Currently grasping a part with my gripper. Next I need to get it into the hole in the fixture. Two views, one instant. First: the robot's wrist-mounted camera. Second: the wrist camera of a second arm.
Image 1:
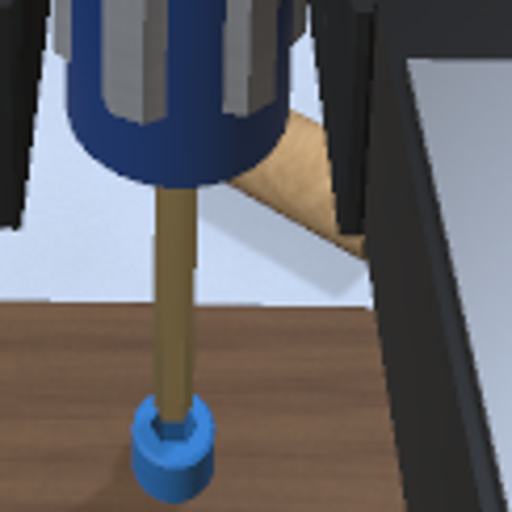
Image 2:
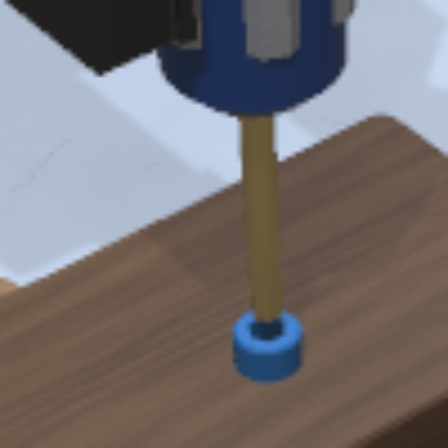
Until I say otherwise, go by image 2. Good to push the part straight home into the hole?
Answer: Yes. It's lined up and straight, so slide it straight in.
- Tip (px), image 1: [172, 405]
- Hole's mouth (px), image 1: [174, 424]
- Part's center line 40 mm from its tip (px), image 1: [178, 54]
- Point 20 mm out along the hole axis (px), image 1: [176, 257]
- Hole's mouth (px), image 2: [267, 328]
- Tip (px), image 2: [267, 313]
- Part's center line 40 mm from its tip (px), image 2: [251, 17]
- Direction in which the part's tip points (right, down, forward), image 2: [-0.01, 0.71, 0.70]
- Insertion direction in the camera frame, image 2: [-0.01, 0.71, 0.70]
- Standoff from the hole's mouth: 2.3 mm
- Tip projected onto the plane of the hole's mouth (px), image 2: [267, 328]
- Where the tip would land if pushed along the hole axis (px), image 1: [172, 424]
